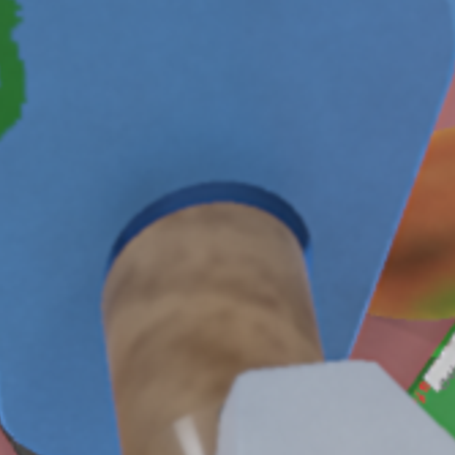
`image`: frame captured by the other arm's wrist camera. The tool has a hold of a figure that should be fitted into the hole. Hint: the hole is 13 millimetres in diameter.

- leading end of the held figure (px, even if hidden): [202, 293]
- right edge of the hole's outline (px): [312, 257]
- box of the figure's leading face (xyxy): [109, 204, 295, 367]
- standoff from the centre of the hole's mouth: 3 mm
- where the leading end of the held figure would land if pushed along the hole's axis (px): [198, 252]
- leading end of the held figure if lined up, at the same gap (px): [212, 315]
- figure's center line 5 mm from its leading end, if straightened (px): [209, 367]
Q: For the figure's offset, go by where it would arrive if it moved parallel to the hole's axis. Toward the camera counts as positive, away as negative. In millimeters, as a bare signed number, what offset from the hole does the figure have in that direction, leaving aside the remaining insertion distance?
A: 2
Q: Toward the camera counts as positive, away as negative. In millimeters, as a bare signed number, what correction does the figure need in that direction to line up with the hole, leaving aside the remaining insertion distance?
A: -2
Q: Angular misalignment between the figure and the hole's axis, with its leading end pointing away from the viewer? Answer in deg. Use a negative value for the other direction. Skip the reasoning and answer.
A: 2.6
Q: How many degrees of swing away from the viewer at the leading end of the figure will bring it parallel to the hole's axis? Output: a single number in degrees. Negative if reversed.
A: -2.6
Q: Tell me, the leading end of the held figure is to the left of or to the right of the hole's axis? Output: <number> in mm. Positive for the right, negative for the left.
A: 0
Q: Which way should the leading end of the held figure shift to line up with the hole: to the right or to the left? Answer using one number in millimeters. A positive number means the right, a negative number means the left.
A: 0
